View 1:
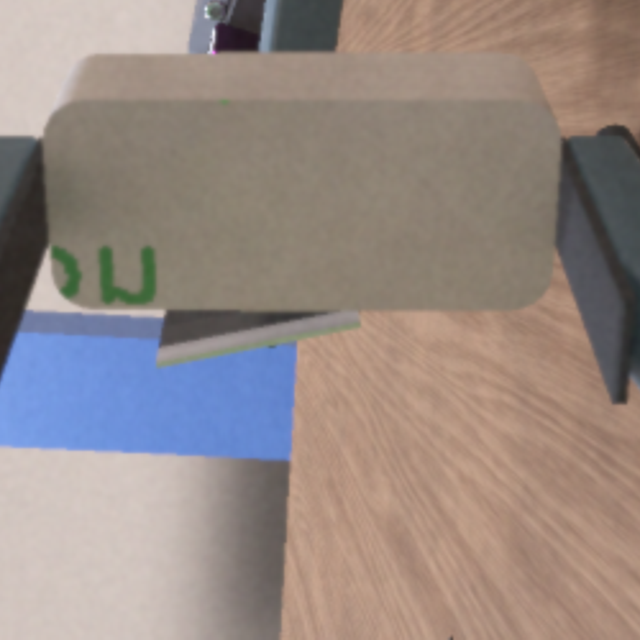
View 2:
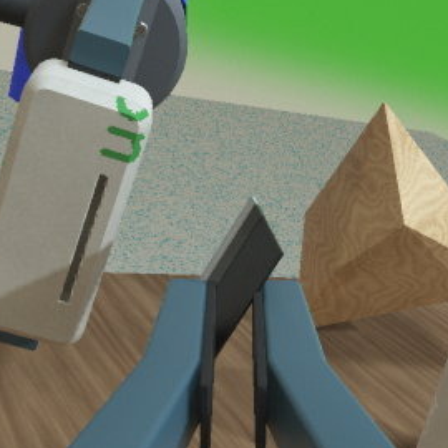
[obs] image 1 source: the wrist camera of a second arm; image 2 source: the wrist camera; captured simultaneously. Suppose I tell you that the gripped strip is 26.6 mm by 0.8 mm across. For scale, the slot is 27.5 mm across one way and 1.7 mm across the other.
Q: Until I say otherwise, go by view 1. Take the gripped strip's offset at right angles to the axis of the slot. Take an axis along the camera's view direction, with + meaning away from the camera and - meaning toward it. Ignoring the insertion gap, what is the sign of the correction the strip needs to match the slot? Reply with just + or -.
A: -
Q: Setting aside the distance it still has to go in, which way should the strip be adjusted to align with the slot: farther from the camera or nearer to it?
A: Nearer
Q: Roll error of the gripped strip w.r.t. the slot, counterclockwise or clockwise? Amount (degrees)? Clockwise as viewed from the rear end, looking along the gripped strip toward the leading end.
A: Clockwise, 11.9°
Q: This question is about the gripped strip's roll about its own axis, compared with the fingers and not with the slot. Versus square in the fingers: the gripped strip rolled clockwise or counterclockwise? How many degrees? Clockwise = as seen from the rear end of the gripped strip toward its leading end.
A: Clockwise, 31.0°
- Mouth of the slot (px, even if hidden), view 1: (318, 196)
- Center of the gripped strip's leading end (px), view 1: (258, 345)
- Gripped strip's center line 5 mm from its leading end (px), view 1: (258, 327)
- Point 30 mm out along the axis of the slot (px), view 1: (315, 99)
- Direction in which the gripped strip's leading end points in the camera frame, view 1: [0.00, 0.24, -0.97]
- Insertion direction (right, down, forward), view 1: [-0.01, 0.32, -0.95]
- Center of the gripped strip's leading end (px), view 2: (216, 255)
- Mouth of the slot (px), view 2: (83, 240)
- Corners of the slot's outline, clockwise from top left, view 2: (99, 174), (108, 177), (67, 303), (59, 300)
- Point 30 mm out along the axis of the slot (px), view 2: (67, 312)
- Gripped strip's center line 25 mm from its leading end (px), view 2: (238, 318)
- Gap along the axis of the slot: 6.4 mm
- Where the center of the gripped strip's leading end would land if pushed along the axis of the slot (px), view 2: (214, 241)
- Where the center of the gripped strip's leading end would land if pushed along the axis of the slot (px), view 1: (256, 373)
